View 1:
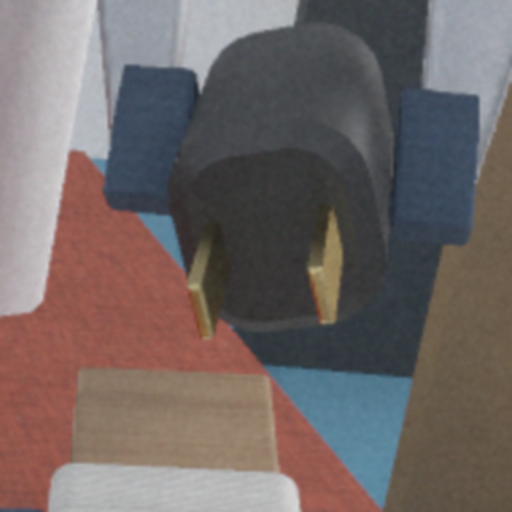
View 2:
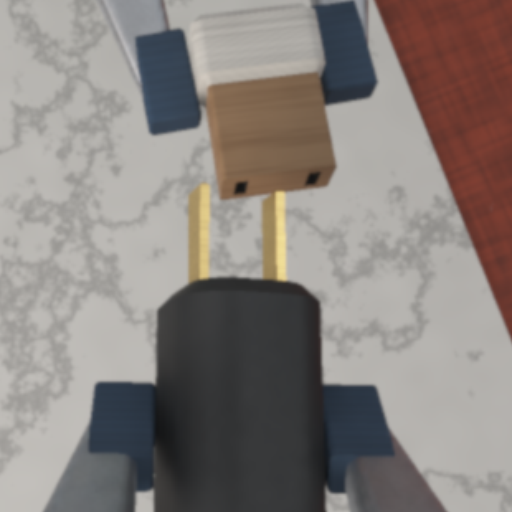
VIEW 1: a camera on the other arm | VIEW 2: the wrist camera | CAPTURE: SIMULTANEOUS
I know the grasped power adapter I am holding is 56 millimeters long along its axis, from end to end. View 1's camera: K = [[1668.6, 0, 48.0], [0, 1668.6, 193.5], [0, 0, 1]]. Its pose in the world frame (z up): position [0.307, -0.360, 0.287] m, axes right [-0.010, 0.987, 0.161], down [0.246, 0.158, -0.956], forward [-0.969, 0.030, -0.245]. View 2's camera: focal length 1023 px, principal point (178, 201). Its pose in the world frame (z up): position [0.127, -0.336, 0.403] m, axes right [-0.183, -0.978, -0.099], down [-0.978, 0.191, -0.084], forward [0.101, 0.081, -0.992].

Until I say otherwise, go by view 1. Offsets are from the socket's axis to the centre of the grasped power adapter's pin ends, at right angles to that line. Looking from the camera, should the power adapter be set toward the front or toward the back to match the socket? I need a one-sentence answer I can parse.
It should be set toward the back.

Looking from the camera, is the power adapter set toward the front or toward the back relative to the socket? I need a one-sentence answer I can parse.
It is set toward the front.

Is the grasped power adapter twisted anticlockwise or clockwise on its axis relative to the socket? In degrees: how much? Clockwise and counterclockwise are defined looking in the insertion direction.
clockwise, 16°

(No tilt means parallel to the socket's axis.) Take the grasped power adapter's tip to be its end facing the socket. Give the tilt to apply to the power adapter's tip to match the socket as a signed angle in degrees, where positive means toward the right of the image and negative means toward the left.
+8°

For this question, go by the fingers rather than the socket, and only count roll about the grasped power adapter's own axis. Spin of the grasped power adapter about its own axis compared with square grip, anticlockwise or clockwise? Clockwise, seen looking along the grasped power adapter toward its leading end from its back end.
clockwise

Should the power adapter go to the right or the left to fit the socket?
It should go to the left.

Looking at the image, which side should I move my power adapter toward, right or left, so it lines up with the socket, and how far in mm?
Left, 9.6 mm

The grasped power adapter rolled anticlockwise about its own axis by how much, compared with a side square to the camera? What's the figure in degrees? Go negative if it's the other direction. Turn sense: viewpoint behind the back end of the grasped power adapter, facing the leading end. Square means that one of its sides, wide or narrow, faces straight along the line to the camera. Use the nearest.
-23

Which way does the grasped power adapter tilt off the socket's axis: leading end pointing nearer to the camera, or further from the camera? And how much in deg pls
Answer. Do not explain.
nearer, 2°
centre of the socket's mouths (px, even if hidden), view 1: (171, 419)
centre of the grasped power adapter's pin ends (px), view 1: (259, 305)
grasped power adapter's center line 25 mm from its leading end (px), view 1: (280, 206)
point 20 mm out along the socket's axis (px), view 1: (171, 323)
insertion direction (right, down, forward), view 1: [-0.07, 0.43, -0.90]
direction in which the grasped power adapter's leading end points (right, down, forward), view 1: [-0.21, 0.40, -0.89]
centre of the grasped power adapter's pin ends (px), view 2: (236, 191)
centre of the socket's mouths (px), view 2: (276, 183)
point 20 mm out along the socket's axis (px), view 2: (296, 294)
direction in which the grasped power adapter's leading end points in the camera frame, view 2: [0.01, -0.96, 0.28]
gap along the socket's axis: 4.1 mm
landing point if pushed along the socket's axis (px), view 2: (232, 167)
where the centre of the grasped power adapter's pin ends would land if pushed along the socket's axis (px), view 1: (261, 325)

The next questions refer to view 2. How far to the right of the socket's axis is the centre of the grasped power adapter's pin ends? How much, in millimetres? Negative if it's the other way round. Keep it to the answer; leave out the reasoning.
-6.9

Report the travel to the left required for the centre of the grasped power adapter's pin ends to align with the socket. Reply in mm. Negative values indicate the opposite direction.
-6.9

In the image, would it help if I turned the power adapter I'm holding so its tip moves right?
No
